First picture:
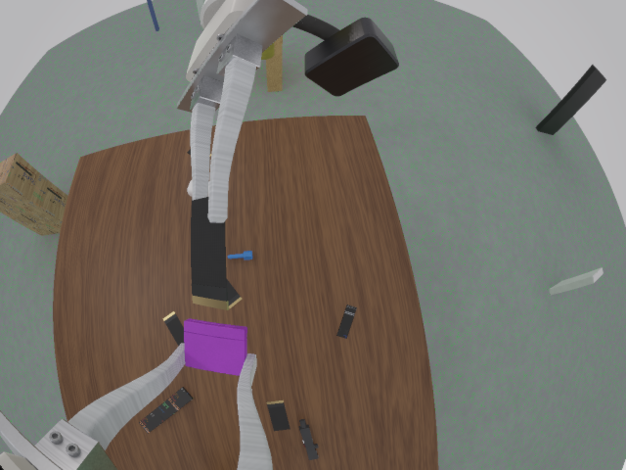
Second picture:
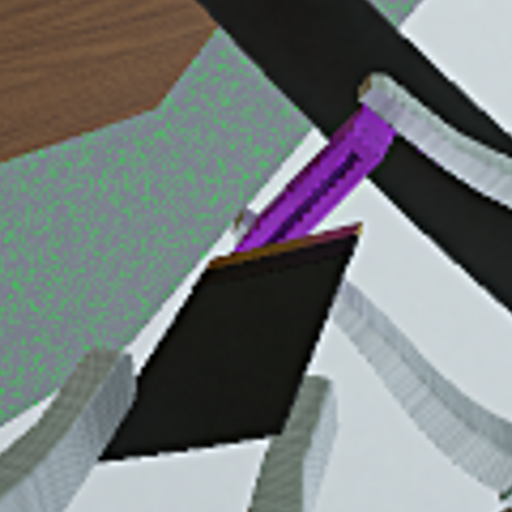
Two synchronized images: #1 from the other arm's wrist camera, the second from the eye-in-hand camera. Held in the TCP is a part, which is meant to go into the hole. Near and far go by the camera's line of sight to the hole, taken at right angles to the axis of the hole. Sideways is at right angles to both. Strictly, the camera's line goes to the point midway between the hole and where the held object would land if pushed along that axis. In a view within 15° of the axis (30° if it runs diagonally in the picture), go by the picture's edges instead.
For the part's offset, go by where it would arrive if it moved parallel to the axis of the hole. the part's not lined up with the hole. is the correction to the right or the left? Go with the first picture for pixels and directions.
to the right
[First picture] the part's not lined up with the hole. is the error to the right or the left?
to the left
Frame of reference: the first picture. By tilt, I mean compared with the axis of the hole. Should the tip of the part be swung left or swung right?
It should be swung left.
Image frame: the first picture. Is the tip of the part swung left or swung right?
It's swung right.
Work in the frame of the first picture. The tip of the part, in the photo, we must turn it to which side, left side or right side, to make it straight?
left
